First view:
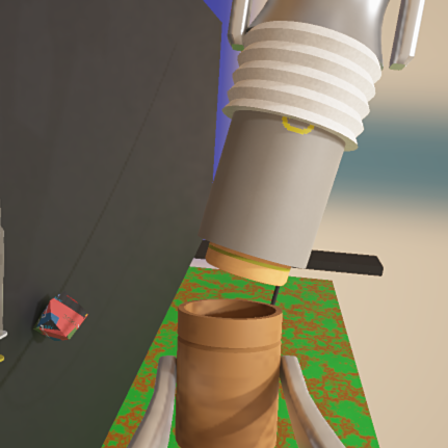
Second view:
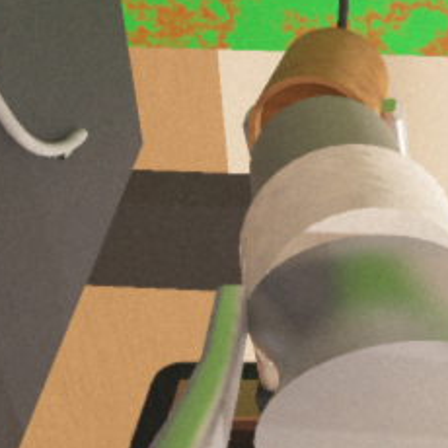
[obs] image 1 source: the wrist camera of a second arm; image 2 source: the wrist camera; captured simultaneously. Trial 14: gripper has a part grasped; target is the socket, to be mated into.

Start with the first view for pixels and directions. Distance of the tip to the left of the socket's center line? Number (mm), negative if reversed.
-3.7
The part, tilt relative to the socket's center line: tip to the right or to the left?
left
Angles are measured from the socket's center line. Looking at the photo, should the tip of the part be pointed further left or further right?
It should be pointed further right.
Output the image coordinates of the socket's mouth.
(230, 308)
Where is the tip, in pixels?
(244, 272)
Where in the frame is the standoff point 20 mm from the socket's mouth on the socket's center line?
(232, 236)
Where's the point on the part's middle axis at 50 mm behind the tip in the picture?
(299, 94)
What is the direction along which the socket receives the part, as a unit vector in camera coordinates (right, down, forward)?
[-0.03, 0.99, 0.11]
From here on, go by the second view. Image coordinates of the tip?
(321, 155)
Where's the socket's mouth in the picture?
(311, 136)
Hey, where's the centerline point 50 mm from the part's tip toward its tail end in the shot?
(357, 272)
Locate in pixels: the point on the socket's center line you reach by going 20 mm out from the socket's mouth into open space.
(296, 174)
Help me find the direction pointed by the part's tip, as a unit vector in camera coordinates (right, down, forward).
[-0.14, -0.35, 0.93]
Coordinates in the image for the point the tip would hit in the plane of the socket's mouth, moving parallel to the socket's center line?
(327, 136)
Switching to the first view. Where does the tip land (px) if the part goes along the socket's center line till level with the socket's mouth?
(243, 308)
